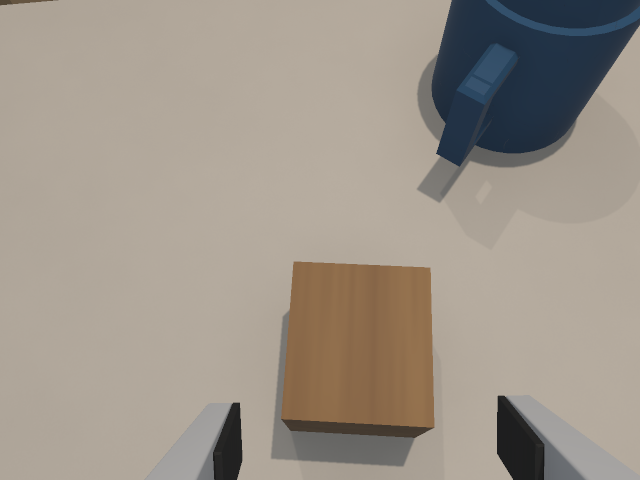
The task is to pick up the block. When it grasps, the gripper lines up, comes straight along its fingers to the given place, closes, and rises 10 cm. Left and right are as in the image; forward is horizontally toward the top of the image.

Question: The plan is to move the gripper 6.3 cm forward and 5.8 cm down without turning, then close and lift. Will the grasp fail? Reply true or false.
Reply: false

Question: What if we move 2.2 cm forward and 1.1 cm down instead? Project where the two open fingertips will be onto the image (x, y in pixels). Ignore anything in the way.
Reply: (251, 353) and (477, 347)

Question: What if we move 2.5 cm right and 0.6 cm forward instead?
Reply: (335, 406) and (587, 399)
